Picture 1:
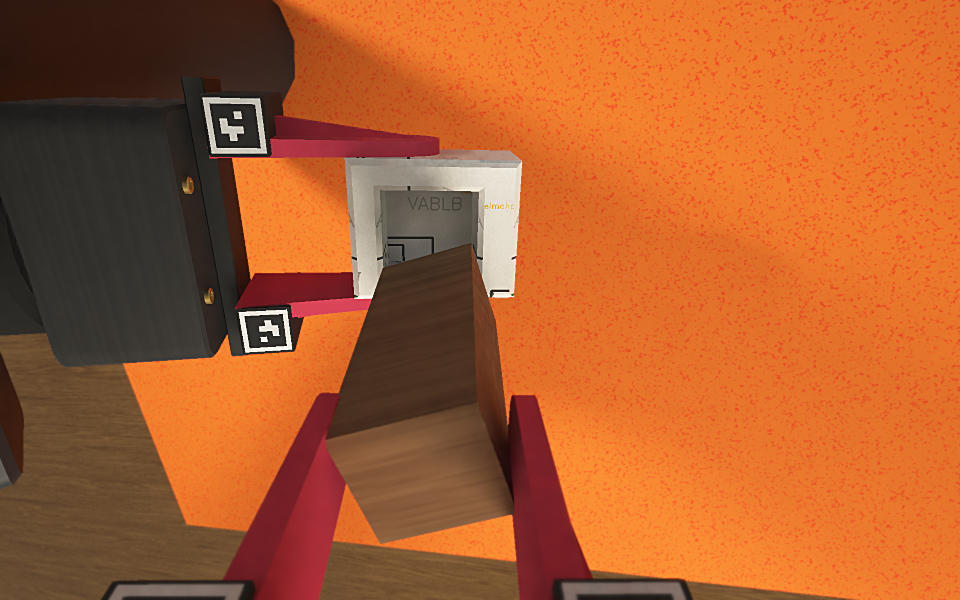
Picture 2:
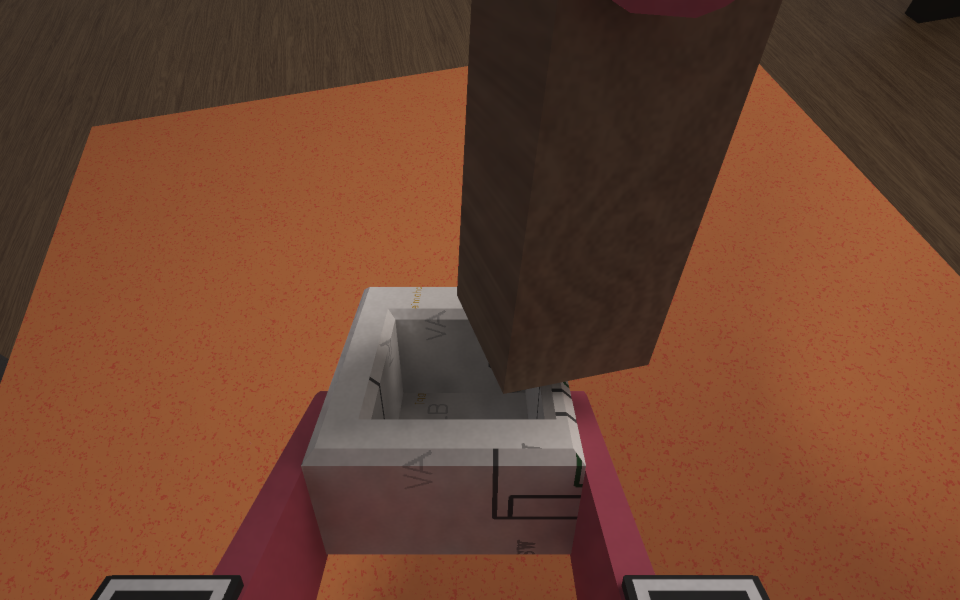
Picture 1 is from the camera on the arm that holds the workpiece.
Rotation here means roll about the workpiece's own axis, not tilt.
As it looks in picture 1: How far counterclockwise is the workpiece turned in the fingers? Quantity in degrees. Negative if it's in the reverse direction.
+18.1
